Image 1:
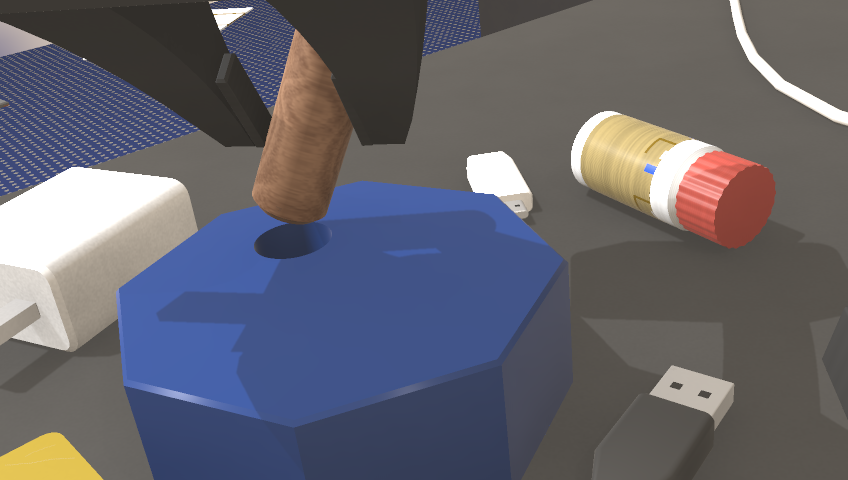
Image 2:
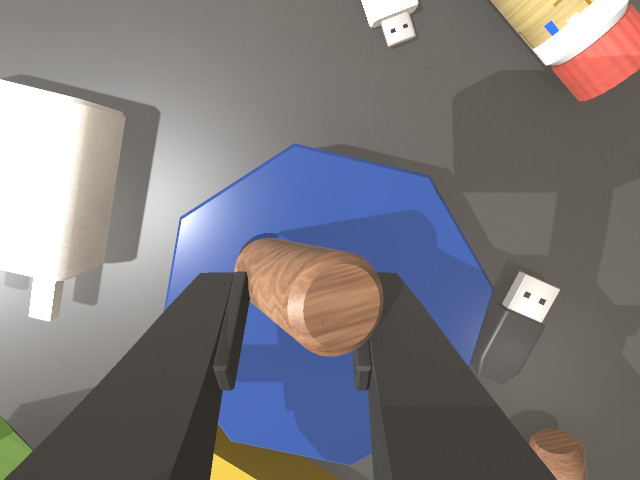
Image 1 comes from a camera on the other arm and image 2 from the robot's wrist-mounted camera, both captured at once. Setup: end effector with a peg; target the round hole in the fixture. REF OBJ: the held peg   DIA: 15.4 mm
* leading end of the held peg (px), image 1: (287, 208)
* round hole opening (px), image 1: (293, 239)
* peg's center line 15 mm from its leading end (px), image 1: (307, 142)
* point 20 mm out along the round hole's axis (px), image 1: (275, 149)
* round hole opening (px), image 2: (269, 265)
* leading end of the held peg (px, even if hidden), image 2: (266, 270)
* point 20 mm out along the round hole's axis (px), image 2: (256, 287)
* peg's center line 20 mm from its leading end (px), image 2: (296, 284)
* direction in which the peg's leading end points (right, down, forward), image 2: [-0.41, -0.07, 0.91]
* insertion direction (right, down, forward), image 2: [0.00, -0.17, 0.99]
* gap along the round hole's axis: 7.0 mm
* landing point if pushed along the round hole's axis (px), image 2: (270, 264)
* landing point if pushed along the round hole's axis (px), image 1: (294, 239)
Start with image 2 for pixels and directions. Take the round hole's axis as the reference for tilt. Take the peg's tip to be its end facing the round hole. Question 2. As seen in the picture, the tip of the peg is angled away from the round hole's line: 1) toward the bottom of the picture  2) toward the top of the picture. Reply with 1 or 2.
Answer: 1
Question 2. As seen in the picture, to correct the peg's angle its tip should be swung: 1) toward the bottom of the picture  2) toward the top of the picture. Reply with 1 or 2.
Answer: 2
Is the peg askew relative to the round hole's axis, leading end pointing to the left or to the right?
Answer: left
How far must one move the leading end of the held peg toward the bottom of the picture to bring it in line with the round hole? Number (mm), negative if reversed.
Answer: 0.3
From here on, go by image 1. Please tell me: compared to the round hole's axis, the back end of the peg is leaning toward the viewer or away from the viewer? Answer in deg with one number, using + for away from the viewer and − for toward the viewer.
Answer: -6
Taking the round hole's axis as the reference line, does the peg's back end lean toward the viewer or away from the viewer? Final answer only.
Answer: toward
